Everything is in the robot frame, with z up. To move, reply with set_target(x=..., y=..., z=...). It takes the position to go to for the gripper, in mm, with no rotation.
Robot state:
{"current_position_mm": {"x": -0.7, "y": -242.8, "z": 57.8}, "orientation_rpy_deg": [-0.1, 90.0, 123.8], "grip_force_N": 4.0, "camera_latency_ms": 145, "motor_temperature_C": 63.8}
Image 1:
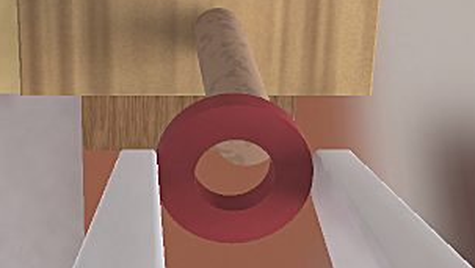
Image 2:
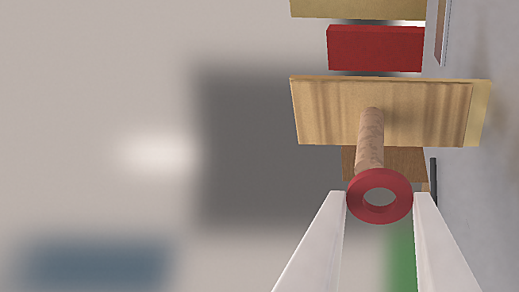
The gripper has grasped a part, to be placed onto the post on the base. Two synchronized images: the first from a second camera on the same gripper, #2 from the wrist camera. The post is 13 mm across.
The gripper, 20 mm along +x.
set_target(x=19.3, y=-242.8, z=57.8)
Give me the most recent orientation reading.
[-0.1, 90.0, 123.8]
